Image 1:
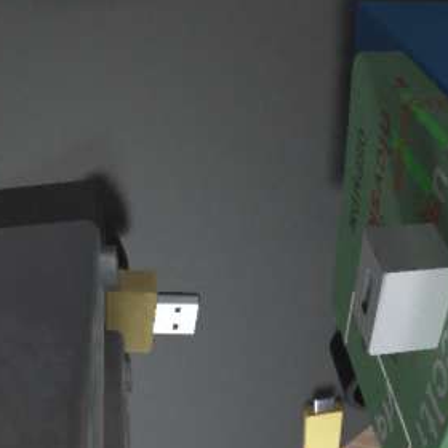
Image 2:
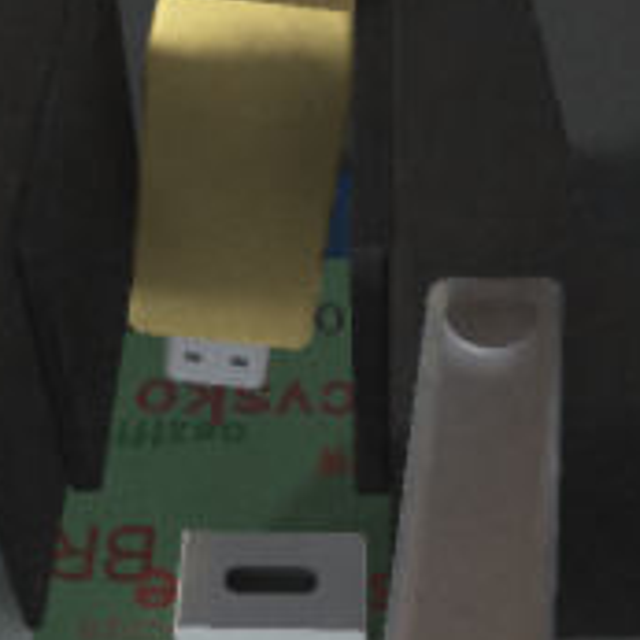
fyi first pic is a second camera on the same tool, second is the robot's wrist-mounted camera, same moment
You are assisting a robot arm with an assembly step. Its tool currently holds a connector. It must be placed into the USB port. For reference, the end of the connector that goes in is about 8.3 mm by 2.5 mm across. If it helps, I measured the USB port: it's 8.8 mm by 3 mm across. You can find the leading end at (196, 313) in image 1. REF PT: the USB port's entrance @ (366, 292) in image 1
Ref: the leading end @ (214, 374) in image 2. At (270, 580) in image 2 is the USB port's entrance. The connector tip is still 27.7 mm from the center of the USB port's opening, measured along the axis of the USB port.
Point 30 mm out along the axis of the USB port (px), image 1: (182, 309)
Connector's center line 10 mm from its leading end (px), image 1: (134, 312)
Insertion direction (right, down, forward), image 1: [0.99, -0.09, -0.07]
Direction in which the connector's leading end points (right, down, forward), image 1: [1.00, 0.03, 0.02]
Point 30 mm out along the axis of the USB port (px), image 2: (249, 374)
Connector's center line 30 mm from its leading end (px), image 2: (247, 90)
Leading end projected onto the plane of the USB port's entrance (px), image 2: (239, 562)
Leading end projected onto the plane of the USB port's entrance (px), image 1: (361, 299)

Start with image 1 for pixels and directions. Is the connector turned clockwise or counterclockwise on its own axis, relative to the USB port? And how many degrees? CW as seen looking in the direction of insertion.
0°

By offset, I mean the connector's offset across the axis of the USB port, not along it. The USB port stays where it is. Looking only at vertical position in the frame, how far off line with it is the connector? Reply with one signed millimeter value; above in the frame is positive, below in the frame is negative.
-1 mm

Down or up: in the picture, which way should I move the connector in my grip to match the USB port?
up

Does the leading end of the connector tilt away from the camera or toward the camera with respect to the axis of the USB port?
Away

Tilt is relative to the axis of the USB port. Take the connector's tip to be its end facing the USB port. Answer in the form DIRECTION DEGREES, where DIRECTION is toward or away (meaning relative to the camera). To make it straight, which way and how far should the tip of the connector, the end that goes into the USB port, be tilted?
toward 6

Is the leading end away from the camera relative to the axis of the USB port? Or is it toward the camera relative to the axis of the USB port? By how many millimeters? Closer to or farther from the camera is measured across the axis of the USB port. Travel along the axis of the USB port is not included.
Away, 4 mm

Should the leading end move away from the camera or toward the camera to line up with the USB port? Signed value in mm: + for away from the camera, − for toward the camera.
-4

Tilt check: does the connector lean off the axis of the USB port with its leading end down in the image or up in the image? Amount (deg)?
Down, 6°

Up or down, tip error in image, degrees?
Down 6°
